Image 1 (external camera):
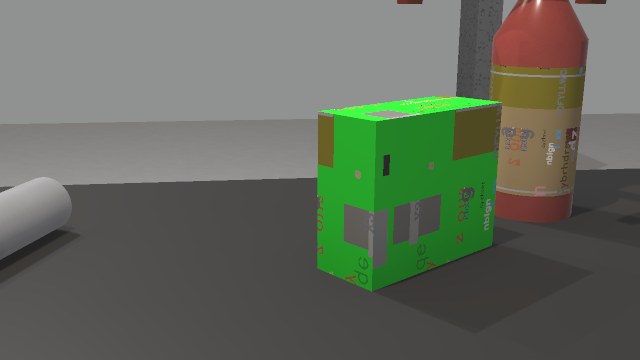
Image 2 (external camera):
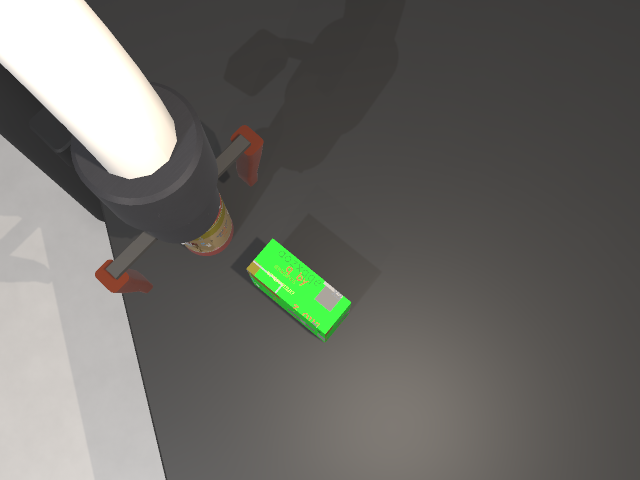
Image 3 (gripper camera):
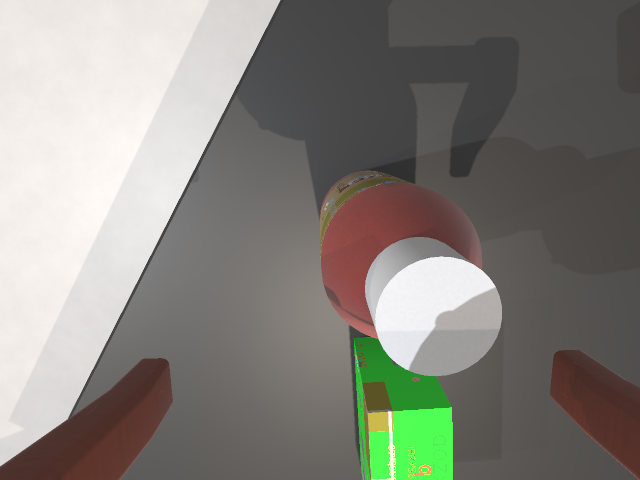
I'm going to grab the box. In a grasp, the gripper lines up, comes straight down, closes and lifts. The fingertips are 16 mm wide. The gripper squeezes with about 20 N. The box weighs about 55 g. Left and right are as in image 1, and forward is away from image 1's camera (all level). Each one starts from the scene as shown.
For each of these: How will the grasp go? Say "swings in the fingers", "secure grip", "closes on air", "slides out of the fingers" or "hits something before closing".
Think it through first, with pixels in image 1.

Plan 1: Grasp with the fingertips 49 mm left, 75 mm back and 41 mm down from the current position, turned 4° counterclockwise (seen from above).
Open fingertips: [331, 86] and [524, 109]
Their height above the table: 77 mm
Way in: clear.
Between the pads: nothing. They close 5 mm short of it.
Answer: closes on air

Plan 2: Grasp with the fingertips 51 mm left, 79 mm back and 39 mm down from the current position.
Open fingertips: [332, 81] and [515, 106]
Their height above the table: 80 mm
Way in: clear.
Between the pads: nothing. They close 7 mm short of it.
Answer: closes on air
